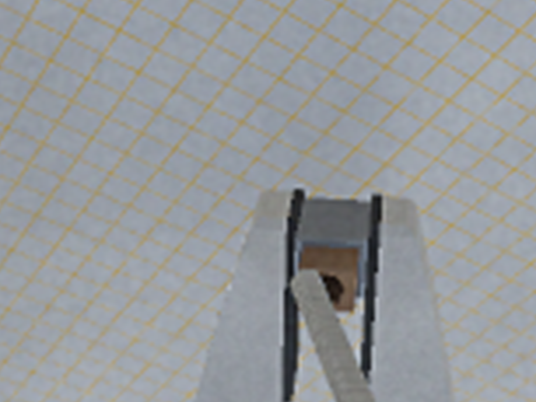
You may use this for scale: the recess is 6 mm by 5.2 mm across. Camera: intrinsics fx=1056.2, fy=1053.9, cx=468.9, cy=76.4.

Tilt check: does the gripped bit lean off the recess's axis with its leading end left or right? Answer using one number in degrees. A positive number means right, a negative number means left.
-16

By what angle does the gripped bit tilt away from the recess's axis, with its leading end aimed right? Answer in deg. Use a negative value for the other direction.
-16

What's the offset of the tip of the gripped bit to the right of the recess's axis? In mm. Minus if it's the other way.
-4

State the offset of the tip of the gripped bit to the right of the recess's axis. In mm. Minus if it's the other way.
-4

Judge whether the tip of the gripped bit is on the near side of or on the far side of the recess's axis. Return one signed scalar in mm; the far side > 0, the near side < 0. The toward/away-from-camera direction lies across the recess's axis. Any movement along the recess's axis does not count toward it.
-6

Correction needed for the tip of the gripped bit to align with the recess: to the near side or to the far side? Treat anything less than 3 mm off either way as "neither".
far side

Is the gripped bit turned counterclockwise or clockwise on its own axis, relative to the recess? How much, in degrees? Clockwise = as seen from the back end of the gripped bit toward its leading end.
Can't tell exactly from this view: somewhere between 10° clockwise and 20° counterclockwise. I'd look again from closer, or from another side.
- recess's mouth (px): [327, 290]
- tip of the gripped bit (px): [305, 282]
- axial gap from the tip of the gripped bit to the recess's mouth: 10 mm
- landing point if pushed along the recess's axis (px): [311, 253]
